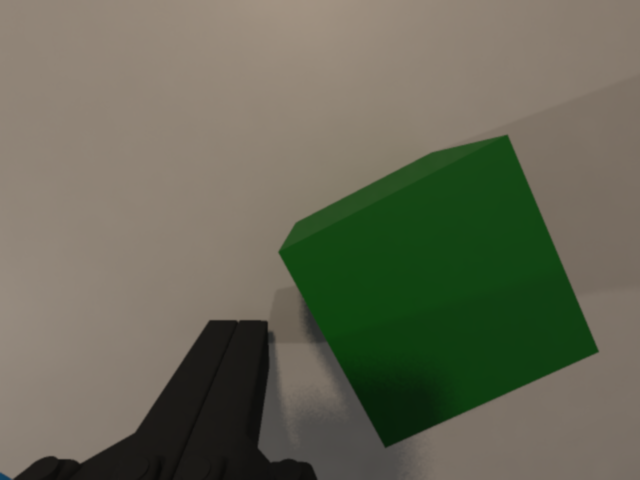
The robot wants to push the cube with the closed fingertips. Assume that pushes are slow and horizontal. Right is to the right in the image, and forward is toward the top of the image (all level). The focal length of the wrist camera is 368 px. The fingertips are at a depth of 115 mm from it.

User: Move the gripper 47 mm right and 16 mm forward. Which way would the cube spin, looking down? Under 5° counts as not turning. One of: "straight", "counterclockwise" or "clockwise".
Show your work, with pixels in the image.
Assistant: The push goes from [239, 344] to [394, 295].
In the image, it goes mostly right.
The center of mass is at [412, 272]. Projected to the push's height, it's at [401, 260].
The push's line passes below the center of mass.
Pushing right, below the center of mass, turns it counterclockwise.
Answer: counterclockwise
